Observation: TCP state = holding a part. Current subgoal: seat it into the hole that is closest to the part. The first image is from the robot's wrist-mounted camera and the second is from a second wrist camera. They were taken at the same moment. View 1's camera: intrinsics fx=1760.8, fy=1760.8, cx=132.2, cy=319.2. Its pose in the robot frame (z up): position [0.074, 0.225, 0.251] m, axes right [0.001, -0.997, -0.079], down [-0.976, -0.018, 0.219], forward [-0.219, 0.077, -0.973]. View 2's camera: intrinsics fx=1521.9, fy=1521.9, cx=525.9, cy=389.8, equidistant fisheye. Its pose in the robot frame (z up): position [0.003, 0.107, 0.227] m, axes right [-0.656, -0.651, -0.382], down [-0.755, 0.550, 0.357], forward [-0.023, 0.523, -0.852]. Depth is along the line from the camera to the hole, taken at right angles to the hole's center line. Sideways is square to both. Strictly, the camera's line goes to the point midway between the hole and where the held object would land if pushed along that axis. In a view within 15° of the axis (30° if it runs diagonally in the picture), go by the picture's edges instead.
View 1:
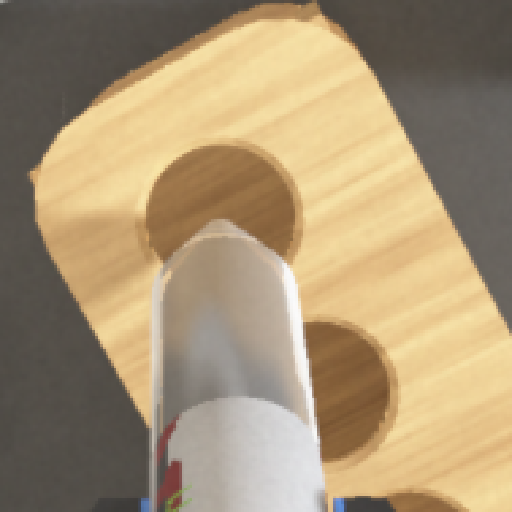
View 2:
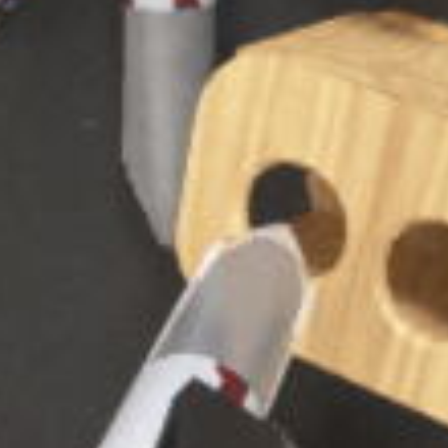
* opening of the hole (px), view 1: (219, 221)
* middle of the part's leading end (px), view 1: (219, 234)
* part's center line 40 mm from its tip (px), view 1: (233, 436)
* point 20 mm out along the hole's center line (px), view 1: (213, 251)
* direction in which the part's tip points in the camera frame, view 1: [0.01, -0.54, 0.84]
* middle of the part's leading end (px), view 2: (280, 236)
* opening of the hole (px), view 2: (289, 224)
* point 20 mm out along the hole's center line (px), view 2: (214, 263)
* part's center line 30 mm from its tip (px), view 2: (226, 345)
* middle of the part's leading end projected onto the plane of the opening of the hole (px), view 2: (294, 228)
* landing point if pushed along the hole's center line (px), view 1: (220, 229)

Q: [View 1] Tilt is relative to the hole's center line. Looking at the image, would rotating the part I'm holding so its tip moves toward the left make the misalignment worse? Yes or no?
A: Yes

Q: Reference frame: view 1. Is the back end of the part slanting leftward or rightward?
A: It slants rightward.

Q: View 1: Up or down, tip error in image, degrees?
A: Up 20°

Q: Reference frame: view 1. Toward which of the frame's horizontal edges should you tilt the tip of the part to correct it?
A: Toward the bottom edge

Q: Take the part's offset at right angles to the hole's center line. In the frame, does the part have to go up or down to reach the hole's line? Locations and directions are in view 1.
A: It has to go up in the frame.

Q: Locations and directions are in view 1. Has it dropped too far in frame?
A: Yes
